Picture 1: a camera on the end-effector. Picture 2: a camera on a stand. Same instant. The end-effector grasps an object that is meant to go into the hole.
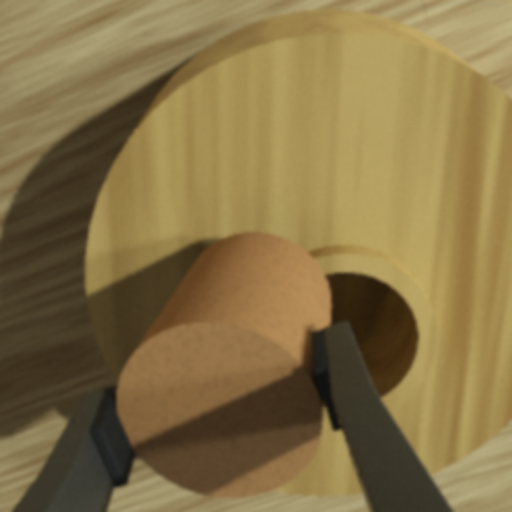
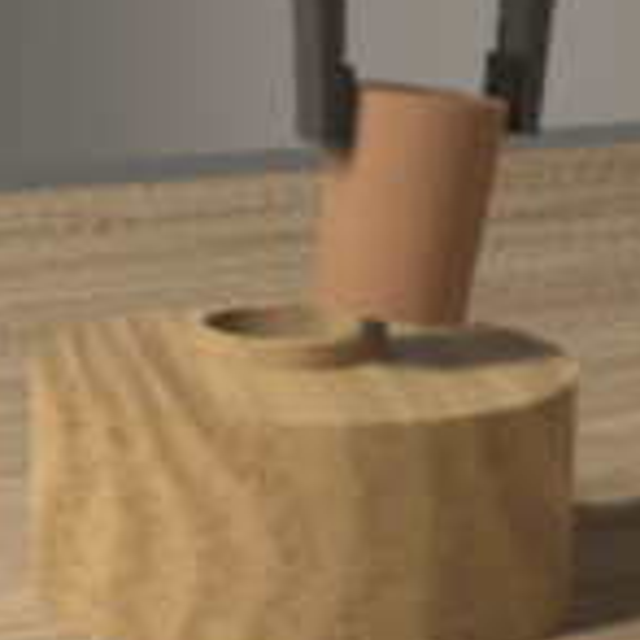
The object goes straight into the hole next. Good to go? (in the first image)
Not yet. Swing the object's rear end 8° to the right and 2° toward the viewer, pivoting on its leading end. Move the object 17.6 mm to the right and 13.3 mm away from the viewer. Then push it straight in.
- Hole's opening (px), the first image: [343, 343]
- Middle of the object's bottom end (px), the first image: [257, 301]
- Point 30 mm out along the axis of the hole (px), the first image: [354, 411]
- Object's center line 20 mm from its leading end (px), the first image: [242, 346]
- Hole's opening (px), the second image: [284, 322]
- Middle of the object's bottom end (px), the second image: [387, 311]
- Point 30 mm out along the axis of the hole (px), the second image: [287, 176]
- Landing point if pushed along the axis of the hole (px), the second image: [386, 333]
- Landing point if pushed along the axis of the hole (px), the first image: [258, 292]
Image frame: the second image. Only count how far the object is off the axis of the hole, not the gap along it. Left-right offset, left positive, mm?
-20.4 mm
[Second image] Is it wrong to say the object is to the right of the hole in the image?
No
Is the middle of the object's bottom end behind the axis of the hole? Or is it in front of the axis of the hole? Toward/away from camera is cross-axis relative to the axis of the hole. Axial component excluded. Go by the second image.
In front
